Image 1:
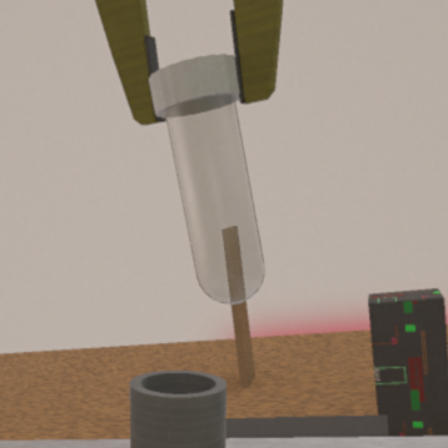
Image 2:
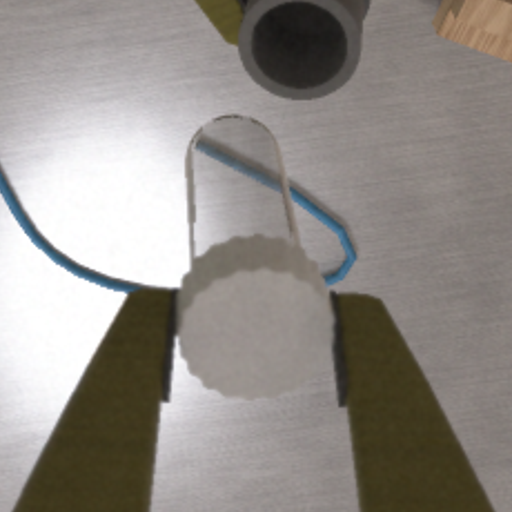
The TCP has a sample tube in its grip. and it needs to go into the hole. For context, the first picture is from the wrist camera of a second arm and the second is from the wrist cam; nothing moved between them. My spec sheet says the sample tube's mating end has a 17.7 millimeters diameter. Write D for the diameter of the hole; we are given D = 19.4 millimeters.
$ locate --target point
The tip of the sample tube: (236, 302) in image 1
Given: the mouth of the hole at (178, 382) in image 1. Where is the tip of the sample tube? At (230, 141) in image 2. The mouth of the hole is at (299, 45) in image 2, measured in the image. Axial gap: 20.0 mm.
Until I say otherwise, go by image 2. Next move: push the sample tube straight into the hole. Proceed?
No. Tilt the sample tube's back end 10.4° to the left and 5.3° away from the viewer, pivoting on its leading end. Move the sample tube 9.0 mm to the right and 12.8 mm toward the viewer. Then guide it straight in.
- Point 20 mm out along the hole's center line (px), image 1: (178, 305)
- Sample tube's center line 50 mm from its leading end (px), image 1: (199, 105)
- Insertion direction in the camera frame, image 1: [0.00, 0.99, 0.17]
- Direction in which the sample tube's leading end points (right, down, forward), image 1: [0.20, 0.97, 0.12]
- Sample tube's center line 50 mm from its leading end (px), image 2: (251, 298)
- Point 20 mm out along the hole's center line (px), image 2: (290, 93)
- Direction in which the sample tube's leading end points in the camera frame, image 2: [-0.07, -0.36, 0.93]
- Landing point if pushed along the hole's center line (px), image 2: (243, 91)
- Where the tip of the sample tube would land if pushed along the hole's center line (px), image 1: (234, 378)
